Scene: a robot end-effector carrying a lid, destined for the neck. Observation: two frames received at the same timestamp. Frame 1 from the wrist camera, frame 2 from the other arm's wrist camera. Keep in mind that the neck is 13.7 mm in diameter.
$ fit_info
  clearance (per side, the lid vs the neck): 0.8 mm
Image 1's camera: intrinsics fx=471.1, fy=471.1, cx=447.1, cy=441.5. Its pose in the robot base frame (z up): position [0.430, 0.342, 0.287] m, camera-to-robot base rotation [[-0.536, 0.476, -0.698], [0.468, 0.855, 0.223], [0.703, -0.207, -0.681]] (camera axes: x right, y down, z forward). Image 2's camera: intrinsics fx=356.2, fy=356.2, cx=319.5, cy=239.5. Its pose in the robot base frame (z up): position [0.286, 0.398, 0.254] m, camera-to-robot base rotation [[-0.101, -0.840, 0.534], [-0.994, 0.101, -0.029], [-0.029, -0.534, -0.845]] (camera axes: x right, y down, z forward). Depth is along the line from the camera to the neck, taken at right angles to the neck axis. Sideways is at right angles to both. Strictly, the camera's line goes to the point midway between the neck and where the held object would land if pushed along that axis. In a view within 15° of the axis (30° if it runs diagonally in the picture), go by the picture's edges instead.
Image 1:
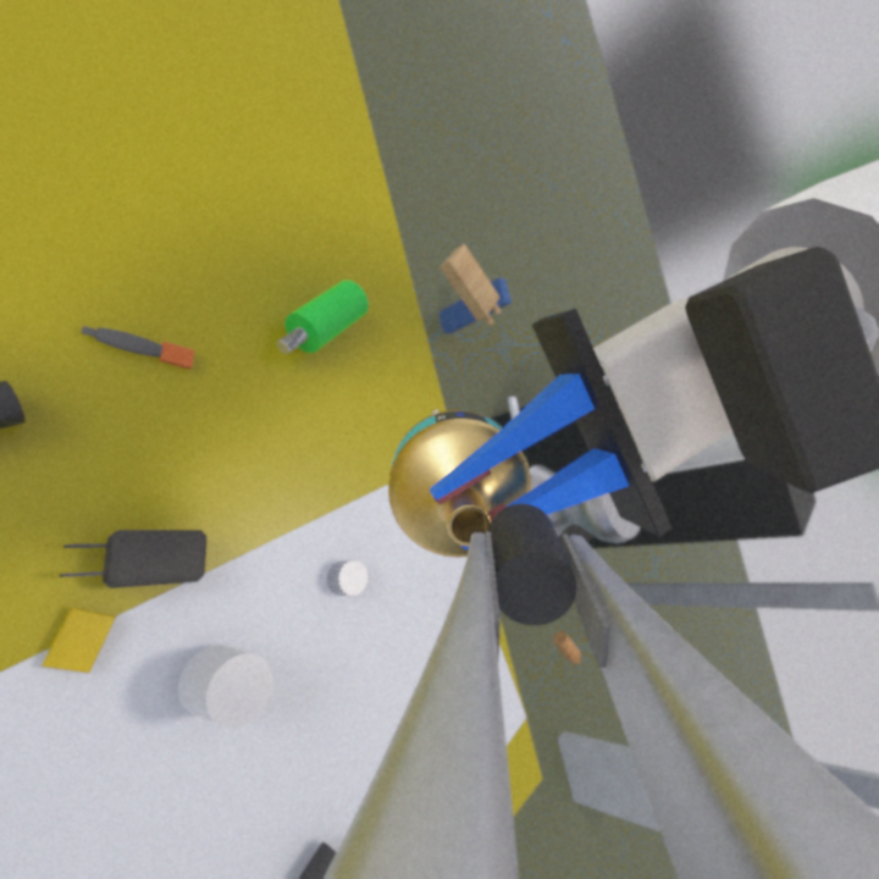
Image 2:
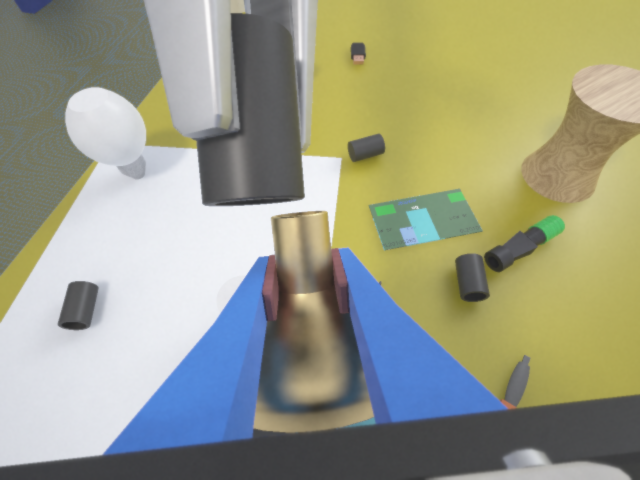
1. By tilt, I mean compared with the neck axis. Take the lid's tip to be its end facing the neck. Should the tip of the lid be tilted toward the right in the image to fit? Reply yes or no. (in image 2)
yes
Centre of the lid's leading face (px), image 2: (254, 202)
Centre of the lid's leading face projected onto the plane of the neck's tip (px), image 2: (257, 222)
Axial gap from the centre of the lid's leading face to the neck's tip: 4 mm
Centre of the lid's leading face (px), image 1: (520, 533)
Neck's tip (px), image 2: (299, 213)
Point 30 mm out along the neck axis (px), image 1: (481, 574)
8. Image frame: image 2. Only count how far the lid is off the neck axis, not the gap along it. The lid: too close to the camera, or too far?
Too close
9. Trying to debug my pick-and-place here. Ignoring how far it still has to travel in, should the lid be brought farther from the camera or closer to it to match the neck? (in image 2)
Farther
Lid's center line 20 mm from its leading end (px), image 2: (246, 99)
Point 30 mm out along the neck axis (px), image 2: (285, 80)
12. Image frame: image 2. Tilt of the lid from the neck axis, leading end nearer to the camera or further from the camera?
Nearer
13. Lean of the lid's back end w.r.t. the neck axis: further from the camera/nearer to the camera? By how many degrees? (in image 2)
5° further
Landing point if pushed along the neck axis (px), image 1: (518, 528)
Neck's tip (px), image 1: (469, 526)
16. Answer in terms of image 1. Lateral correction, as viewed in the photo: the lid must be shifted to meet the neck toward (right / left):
Left
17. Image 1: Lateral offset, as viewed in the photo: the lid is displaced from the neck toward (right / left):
Right
